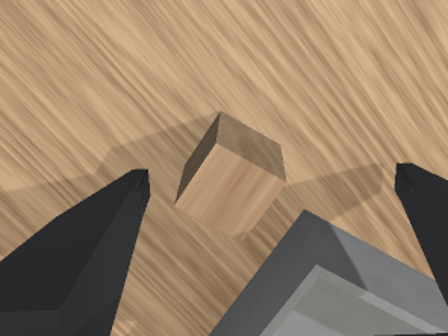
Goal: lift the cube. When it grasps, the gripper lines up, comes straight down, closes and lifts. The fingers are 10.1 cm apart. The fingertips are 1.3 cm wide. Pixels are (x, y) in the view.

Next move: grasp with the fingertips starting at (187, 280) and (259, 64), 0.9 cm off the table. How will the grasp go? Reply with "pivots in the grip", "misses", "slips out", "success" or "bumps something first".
success
